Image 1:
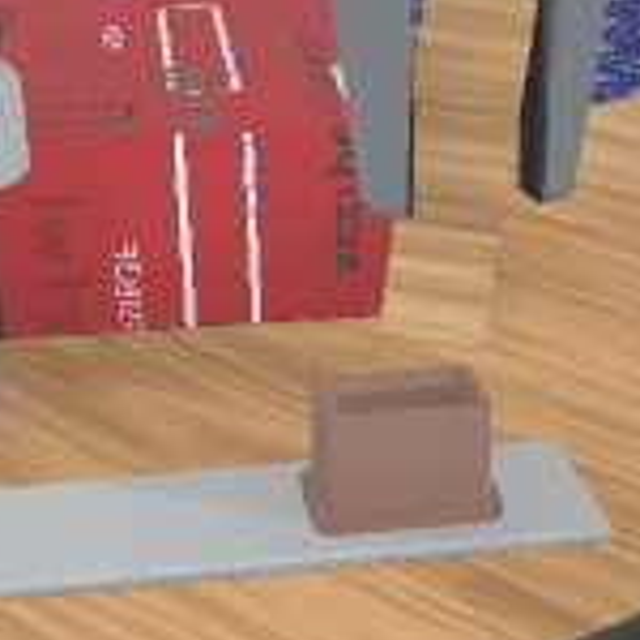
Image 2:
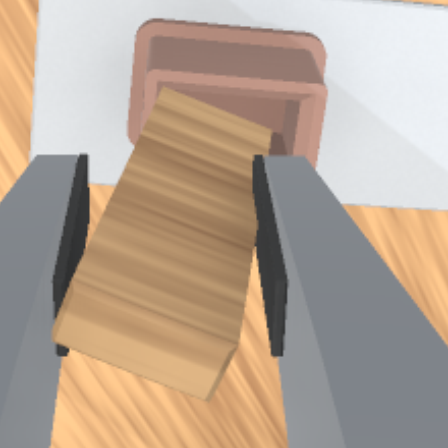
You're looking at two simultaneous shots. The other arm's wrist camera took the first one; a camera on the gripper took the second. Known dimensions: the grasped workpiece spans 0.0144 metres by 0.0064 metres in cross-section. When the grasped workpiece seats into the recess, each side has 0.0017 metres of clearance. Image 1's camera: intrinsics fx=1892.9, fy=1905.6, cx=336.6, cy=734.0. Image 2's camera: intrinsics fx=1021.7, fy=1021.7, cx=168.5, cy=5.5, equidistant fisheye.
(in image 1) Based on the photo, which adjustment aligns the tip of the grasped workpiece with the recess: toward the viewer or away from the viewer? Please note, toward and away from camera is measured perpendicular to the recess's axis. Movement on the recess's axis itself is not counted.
away

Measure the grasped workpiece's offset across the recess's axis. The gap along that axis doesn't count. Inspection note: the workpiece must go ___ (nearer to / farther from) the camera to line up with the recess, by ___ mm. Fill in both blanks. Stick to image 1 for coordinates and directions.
Farther from, 3 mm

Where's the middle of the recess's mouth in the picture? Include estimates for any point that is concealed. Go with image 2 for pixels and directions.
[231, 133]

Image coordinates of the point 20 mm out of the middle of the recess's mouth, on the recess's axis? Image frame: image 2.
[241, 199]

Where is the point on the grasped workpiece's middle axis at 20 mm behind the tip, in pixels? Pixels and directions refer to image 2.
[187, 197]

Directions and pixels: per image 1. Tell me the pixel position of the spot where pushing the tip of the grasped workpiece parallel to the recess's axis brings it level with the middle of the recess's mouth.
[430, 399]

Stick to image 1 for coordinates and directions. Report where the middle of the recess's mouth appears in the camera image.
[398, 391]

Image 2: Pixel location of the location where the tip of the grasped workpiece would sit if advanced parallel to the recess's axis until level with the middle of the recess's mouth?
[206, 103]

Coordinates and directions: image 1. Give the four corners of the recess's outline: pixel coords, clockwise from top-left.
[332, 383], [451, 373], [466, 398], [344, 409]

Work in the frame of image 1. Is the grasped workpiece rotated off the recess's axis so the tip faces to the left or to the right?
left

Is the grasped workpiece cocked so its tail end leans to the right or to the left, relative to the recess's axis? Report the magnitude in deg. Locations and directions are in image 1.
8° right

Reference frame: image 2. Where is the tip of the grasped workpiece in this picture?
[208, 129]

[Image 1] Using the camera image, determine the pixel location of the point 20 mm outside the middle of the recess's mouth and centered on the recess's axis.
[397, 254]

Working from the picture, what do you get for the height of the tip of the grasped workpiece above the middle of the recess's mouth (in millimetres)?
9

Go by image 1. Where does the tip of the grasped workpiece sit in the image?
[430, 338]

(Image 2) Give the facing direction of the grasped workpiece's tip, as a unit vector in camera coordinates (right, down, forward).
[0.15, -0.25, 0.96]

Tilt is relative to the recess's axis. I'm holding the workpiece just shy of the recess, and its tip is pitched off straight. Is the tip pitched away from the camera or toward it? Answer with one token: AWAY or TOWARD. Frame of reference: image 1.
TOWARD

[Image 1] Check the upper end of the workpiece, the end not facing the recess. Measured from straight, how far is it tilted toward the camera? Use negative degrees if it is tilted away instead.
-2°

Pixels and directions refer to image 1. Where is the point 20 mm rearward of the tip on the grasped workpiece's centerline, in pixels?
[451, 195]

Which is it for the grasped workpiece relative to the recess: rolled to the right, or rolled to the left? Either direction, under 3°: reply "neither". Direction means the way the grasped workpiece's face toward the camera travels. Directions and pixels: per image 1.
left

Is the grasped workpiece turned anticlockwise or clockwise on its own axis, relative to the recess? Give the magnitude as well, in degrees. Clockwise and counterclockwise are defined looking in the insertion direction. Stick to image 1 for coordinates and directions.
15° clockwise

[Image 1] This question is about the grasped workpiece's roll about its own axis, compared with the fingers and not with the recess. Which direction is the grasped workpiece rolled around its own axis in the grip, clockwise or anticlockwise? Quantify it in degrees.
20° clockwise

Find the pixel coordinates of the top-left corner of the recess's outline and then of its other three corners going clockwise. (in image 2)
[168, 93], [302, 105], [292, 172], [161, 161]
